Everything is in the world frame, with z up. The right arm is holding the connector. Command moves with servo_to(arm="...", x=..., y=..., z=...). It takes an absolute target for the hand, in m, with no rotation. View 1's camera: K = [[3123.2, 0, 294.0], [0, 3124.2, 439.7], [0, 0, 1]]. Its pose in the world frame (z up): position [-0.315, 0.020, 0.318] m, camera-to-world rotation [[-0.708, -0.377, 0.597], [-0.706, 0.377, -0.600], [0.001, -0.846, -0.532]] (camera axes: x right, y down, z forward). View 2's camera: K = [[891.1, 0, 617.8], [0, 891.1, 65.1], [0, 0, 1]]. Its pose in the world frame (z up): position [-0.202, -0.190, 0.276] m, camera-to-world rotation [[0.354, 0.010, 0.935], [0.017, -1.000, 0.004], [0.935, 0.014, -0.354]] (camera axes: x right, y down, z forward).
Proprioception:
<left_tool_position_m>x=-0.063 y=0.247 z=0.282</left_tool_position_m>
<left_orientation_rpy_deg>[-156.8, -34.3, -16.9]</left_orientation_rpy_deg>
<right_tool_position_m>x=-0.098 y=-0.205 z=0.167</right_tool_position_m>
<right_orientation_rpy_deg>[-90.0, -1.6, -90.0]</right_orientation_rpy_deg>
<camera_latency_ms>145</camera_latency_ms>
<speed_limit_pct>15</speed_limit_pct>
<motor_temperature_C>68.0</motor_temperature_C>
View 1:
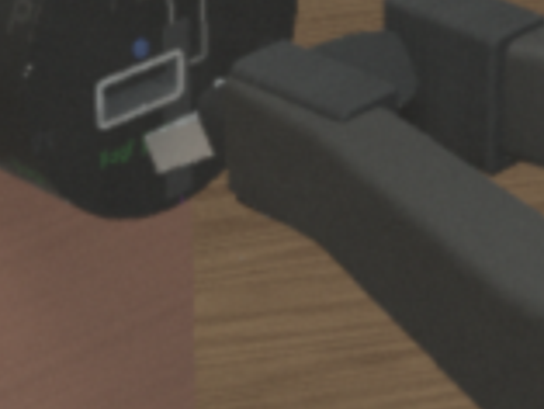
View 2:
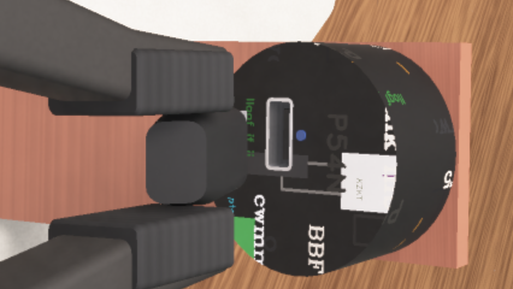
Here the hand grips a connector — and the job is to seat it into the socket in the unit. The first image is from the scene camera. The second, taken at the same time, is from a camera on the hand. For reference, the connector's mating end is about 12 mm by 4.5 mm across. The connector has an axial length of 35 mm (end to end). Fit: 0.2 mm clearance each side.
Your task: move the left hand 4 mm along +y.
servo_to(arm="left", x=-0.063, y=0.251, z=0.282)
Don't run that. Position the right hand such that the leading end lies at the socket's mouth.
servo_to(arm="right", x=-0.092, y=-0.203, z=0.172)
